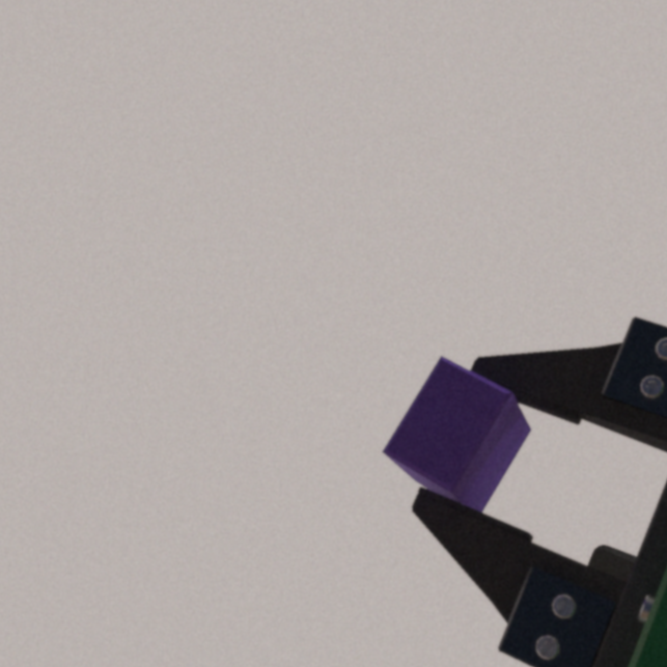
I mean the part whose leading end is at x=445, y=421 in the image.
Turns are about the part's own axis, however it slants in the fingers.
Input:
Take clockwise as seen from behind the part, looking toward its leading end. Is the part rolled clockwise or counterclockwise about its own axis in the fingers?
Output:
Counterclockwise
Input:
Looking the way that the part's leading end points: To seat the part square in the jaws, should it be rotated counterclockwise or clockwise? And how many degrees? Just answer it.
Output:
Clockwise, 7.6°
